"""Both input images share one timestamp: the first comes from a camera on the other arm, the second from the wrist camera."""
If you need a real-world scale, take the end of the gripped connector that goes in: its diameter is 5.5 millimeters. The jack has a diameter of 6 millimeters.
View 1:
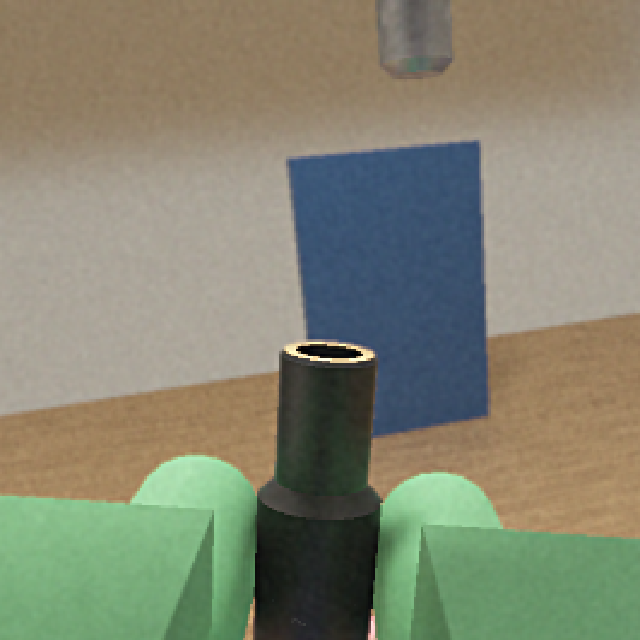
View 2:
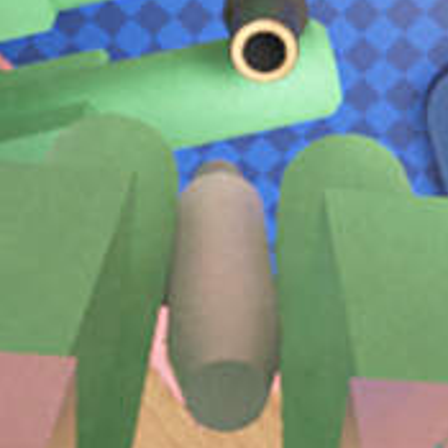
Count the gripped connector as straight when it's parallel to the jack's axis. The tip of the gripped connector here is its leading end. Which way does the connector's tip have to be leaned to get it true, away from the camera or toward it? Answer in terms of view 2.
Toward
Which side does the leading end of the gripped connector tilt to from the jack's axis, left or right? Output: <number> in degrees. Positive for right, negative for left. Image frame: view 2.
-3
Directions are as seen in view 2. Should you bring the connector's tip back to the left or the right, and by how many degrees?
The right, 3°
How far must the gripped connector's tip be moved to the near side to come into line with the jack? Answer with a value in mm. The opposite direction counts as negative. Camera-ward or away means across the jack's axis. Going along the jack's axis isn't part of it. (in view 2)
6.7
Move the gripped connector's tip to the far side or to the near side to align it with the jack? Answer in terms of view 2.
Near side
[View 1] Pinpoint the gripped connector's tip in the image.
(416,75)
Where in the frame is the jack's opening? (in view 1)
(329,352)
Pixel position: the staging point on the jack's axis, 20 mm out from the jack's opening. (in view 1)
(345,104)
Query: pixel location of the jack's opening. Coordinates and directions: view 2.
(264,52)
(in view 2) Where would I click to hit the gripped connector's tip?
(218,180)
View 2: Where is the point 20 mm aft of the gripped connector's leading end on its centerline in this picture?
(220,250)
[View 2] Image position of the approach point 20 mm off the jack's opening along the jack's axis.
(262,119)
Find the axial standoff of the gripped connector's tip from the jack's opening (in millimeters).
22.2
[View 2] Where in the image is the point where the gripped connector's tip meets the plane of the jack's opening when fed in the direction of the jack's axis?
(226,98)
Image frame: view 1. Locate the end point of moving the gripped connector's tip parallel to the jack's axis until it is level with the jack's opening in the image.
(389,372)
